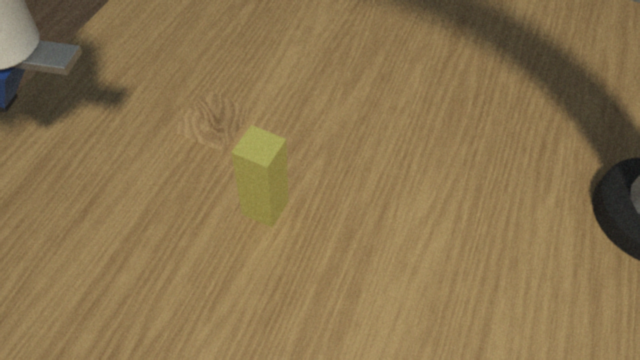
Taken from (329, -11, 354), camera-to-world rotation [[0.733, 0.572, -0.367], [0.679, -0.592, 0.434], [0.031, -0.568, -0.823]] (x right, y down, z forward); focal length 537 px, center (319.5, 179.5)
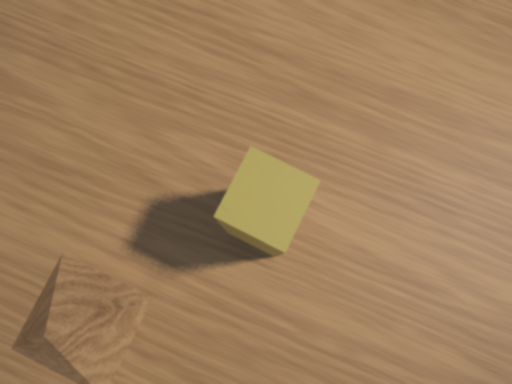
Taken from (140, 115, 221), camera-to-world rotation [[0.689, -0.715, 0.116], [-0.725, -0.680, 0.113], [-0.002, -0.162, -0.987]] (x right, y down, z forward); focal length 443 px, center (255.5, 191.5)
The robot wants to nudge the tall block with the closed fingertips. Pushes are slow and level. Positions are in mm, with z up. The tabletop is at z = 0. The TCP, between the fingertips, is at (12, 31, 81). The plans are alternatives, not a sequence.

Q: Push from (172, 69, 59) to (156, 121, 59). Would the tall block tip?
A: Yes.

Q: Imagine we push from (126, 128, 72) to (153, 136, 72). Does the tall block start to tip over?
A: Yes
